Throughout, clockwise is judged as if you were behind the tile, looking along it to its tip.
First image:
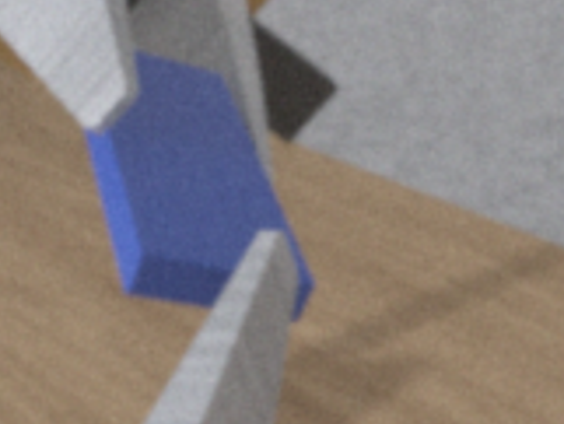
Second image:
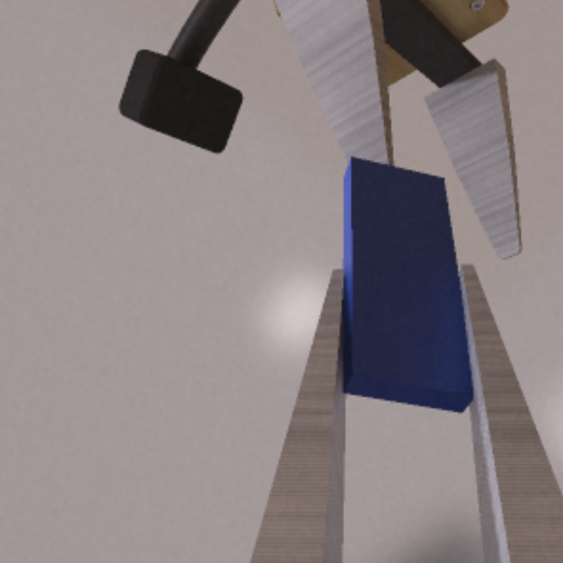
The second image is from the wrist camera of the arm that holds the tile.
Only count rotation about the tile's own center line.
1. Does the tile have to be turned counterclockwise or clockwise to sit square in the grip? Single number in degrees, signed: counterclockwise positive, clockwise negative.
21
